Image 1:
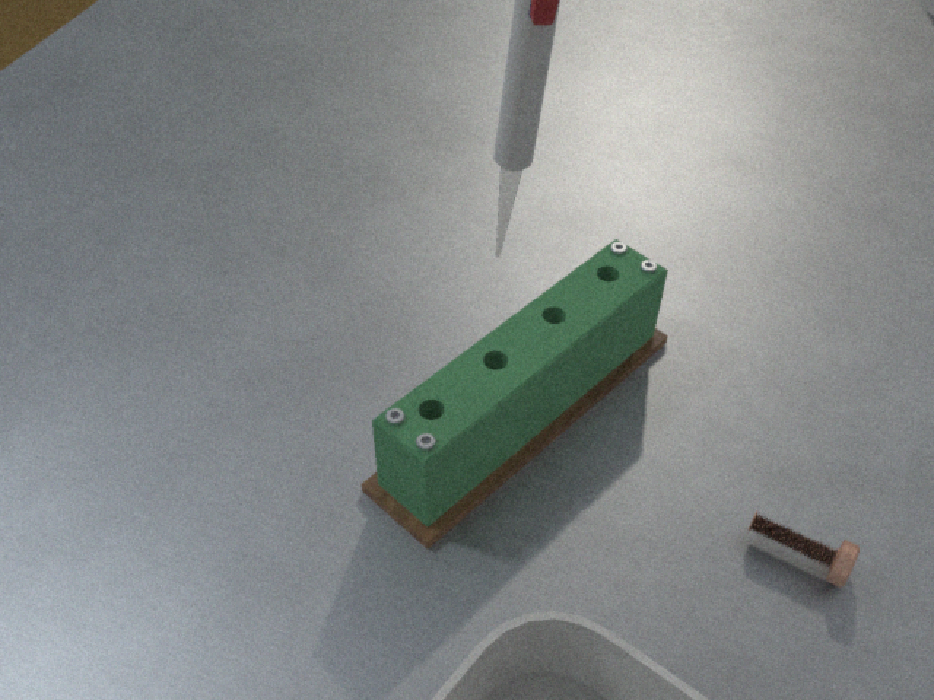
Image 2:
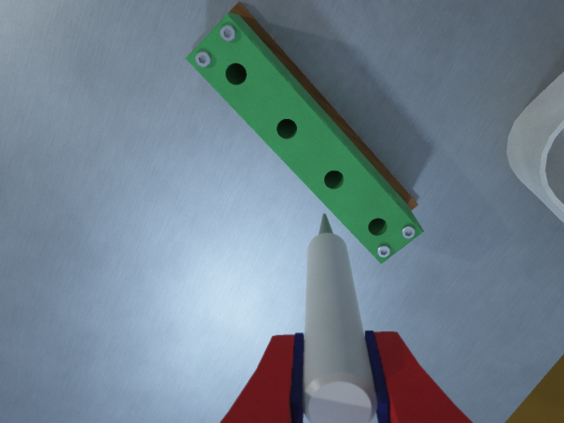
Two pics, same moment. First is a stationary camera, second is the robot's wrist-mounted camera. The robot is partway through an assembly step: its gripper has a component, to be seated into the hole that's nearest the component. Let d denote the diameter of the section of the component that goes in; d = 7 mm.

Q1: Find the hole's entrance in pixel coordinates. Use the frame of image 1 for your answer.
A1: [495, 360]

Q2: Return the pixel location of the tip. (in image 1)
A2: [497, 256]

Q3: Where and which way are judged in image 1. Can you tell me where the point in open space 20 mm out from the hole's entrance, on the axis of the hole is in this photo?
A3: [497, 320]

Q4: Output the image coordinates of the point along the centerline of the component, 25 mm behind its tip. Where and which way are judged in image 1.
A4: [507, 192]

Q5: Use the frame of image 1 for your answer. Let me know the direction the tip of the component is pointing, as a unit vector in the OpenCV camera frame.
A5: [-0.10, 0.70, 0.71]

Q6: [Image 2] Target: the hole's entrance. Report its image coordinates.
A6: [333, 179]

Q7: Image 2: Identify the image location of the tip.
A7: [324, 215]

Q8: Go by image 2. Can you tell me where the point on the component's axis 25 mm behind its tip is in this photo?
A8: [326, 237]

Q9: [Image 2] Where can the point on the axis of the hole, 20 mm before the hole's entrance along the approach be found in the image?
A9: [337, 194]

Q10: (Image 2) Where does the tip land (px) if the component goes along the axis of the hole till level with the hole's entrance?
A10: [319, 180]

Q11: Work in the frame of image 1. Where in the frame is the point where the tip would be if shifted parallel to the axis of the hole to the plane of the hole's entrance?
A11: [493, 346]

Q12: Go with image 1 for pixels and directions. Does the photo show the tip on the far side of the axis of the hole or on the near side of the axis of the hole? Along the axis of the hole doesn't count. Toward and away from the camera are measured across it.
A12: far side

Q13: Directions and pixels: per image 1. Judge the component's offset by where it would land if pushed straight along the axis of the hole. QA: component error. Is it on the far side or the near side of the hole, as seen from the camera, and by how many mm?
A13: Far side, 6 mm

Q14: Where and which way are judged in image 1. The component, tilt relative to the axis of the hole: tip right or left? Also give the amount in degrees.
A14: 4.7 degrees left

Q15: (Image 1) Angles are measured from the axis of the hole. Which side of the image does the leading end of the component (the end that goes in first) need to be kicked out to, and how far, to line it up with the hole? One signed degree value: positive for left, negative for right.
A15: -4.7°

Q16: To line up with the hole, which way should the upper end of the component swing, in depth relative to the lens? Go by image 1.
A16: Toward the lens

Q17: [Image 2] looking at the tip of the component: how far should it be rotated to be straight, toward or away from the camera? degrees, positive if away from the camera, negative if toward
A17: -5.2°

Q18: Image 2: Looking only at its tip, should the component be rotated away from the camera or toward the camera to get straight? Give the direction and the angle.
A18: Toward the camera, 5.2°
